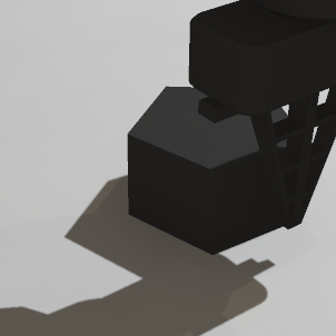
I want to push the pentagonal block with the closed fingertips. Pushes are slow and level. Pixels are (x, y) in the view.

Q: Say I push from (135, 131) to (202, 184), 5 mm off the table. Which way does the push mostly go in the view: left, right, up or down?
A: right

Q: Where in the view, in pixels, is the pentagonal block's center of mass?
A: (214, 163)

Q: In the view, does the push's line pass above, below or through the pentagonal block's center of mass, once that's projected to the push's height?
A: Through it

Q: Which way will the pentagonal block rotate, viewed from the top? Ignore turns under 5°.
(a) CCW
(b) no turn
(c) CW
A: b
